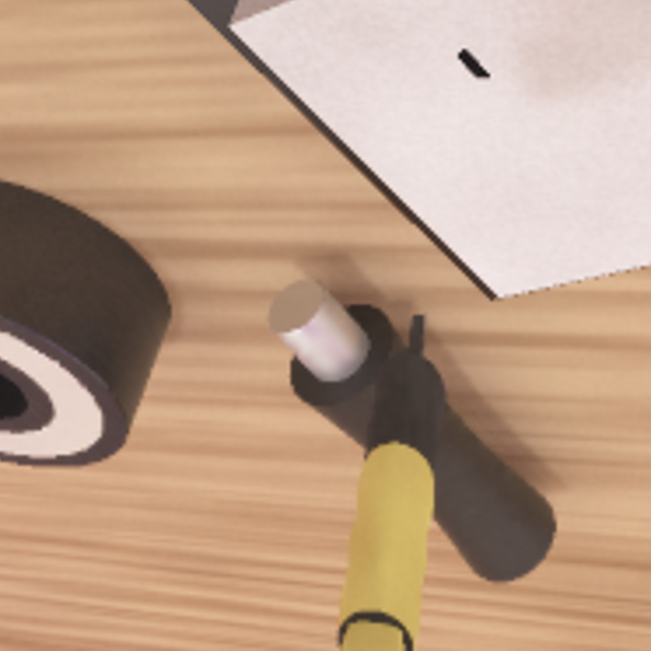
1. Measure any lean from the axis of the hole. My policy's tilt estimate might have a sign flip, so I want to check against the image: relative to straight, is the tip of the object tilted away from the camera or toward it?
The tip is tilted away from the camera.
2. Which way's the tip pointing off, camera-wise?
Away from the camera.
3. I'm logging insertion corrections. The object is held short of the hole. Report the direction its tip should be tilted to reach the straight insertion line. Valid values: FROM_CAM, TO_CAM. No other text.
TO_CAM
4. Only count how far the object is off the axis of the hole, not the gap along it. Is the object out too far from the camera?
Yes
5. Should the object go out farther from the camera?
No
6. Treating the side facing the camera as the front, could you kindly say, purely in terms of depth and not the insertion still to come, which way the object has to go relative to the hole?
Toward the front
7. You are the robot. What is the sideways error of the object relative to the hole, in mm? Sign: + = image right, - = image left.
+0.8 mm
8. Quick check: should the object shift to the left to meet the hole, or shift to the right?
It should shift to the left.
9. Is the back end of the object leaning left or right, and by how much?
Right, 5°
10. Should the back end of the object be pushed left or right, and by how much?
Left, 5°
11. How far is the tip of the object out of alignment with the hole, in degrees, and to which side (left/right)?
5 degrees, left
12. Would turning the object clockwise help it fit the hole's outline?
No.
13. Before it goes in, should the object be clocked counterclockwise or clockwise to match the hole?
counterclockwise
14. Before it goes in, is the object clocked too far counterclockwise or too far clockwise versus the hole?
clockwise
